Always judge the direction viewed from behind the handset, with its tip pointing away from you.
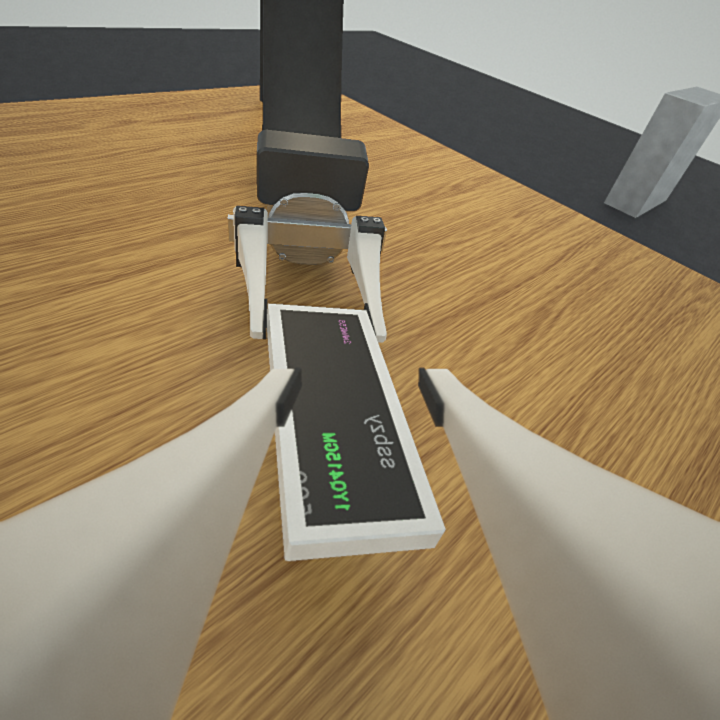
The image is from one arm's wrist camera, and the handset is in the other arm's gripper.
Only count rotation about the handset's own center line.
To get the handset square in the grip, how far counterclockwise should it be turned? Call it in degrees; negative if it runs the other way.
-4.3
